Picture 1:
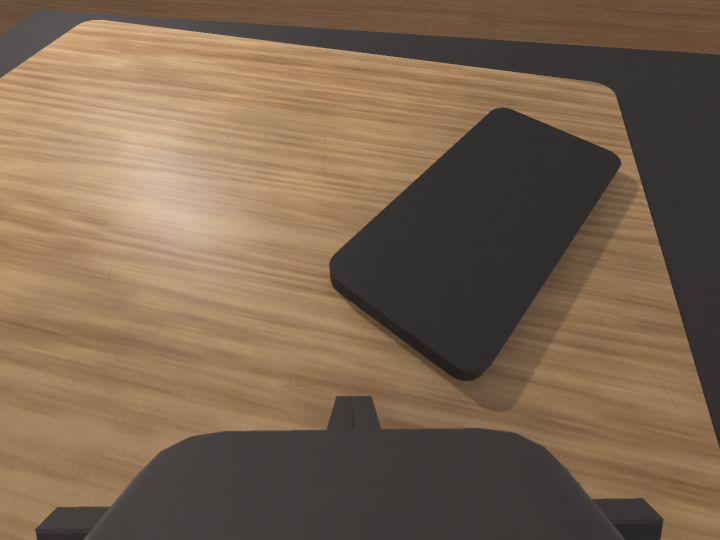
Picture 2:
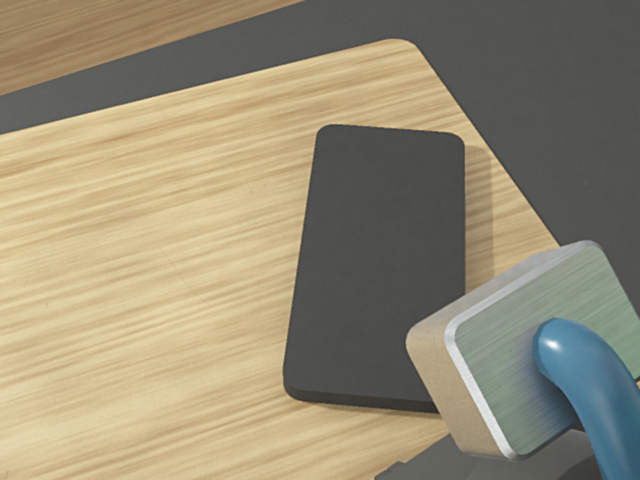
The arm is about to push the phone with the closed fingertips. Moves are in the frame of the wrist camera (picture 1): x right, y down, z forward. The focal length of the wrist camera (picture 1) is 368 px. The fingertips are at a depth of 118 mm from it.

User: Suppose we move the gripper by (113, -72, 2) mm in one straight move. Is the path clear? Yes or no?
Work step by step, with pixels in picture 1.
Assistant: Path of the gripper's tip: (353, 414) to (698, 192)
Height above the table: 4 mm to 45 mm
Nothing is in the way.
Answer: Yes

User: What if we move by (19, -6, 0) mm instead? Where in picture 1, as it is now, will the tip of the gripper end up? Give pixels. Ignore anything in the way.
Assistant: (413, 394)

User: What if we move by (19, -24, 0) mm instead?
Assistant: (412, 340)

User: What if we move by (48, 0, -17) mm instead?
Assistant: (527, 438)

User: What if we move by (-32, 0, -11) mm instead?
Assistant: (244, 428)
